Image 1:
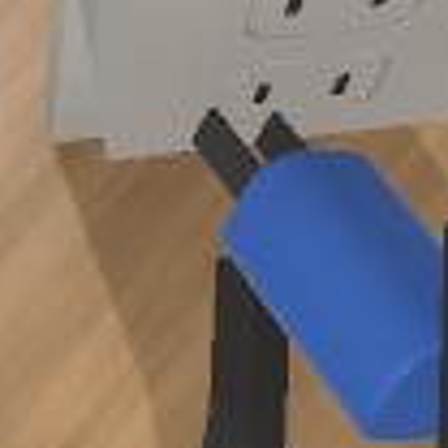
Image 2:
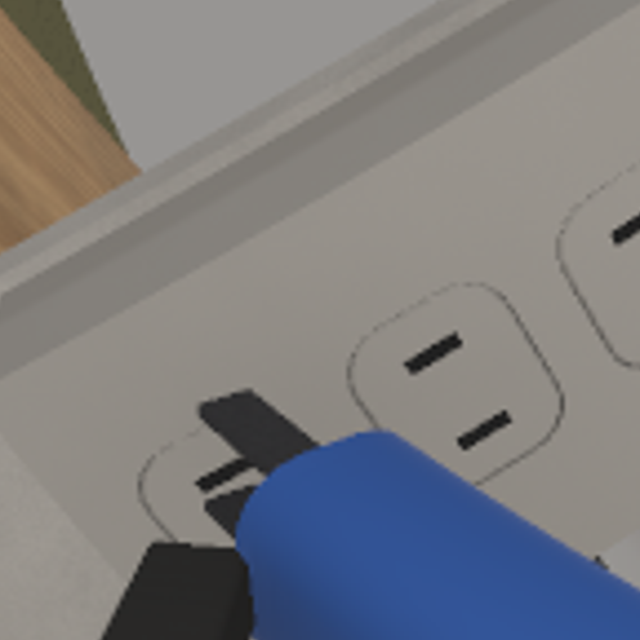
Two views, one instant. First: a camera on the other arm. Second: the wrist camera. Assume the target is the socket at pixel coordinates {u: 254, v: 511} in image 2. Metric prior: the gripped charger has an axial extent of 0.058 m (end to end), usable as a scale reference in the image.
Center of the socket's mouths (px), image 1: (301, 89)
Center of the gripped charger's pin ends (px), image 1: (234, 124)
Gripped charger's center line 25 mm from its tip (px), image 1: (318, 231)
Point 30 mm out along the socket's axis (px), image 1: (339, 264)
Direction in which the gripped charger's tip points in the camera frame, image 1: [-0.39, -0.70, 0.60]
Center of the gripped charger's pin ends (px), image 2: (224, 449)
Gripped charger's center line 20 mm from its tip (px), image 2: (336, 547)
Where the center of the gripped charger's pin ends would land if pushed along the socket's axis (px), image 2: (219, 422)
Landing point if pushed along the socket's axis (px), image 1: (226, 88)
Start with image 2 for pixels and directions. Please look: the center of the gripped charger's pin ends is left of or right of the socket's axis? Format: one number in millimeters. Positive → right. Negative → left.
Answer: -1.9
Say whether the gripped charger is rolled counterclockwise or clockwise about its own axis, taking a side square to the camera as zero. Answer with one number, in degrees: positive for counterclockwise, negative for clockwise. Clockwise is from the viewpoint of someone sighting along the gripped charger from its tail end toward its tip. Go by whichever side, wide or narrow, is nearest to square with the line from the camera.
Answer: -35
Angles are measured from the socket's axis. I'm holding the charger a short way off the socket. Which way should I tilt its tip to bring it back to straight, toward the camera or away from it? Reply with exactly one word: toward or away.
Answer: away
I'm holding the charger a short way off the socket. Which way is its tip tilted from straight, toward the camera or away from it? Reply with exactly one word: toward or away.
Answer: toward
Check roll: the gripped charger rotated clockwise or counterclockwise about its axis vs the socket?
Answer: Clockwise
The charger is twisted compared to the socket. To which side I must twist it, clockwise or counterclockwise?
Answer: Counterclockwise
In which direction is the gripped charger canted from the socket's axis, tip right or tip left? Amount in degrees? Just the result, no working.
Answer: 25 degrees left
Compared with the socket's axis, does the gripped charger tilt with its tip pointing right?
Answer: No
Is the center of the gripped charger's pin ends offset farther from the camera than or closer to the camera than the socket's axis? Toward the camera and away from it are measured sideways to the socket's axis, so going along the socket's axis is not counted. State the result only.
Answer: Closer
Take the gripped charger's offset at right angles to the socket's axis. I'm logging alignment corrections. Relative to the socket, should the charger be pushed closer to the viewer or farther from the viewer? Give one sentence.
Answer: It should be pushed farther from the viewer.
